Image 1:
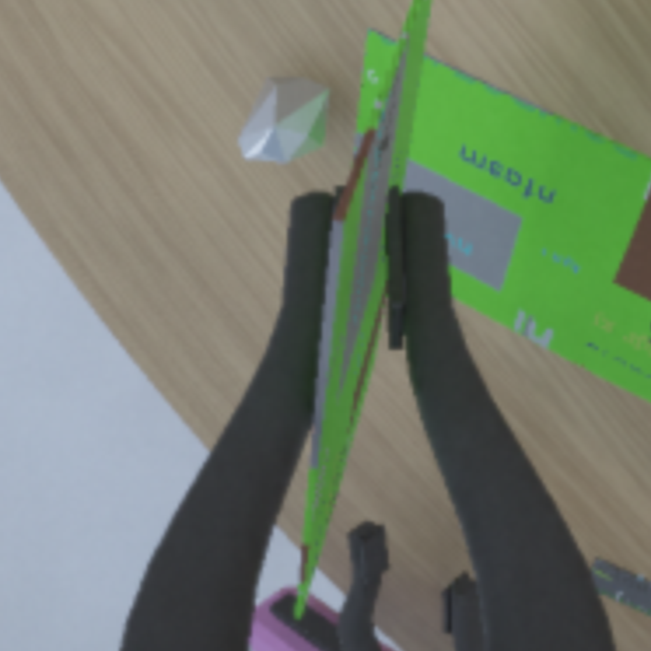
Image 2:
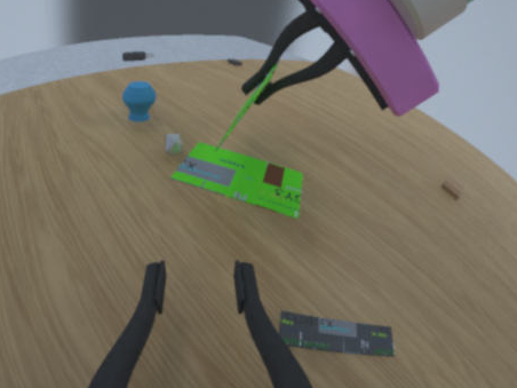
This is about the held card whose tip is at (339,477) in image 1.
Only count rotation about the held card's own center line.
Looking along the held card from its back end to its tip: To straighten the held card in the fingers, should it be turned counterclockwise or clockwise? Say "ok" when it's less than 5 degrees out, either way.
counterclockwise
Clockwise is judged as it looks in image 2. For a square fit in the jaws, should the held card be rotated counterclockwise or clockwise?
clockwise
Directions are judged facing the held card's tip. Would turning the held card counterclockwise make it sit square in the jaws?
no
